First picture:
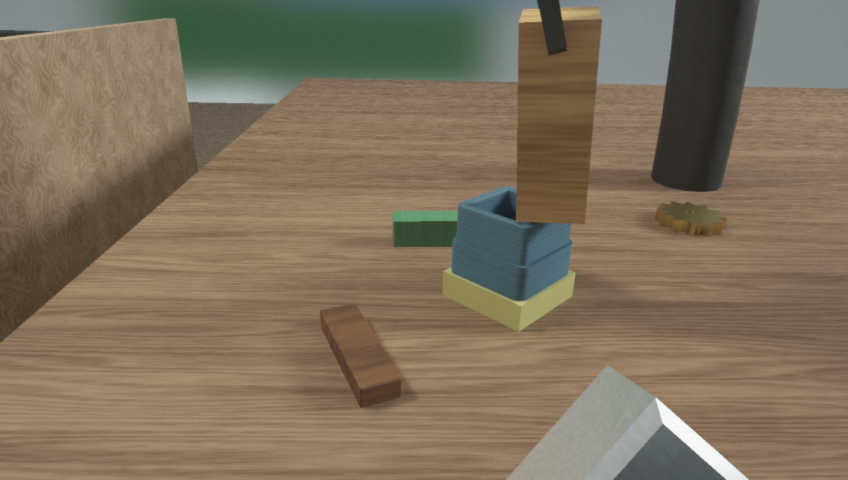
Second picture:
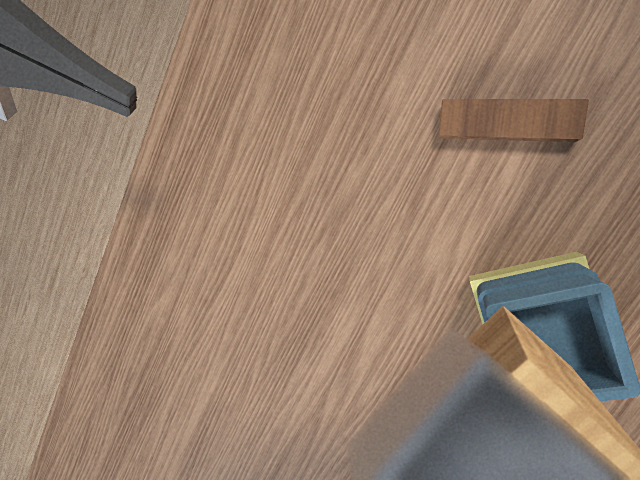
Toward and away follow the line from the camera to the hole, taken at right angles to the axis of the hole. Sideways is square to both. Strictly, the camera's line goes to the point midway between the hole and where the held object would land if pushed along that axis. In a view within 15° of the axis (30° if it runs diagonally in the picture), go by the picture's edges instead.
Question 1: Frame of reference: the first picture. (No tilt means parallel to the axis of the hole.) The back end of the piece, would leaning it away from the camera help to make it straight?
Yes
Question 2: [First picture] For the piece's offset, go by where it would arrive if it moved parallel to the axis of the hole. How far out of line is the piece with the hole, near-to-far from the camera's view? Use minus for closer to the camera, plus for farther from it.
-11 mm
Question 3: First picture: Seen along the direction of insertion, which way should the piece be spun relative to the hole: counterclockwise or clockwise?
It should be spun clockwise.
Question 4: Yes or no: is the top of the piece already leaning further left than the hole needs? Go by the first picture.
yes
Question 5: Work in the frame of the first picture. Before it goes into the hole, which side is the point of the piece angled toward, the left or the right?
It's angled toward the right.
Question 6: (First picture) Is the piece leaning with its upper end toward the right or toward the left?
Its upper end is leaning toward the left.
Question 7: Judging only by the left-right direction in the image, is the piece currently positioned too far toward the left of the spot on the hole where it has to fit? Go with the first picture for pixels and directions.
No
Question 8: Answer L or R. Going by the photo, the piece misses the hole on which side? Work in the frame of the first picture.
R
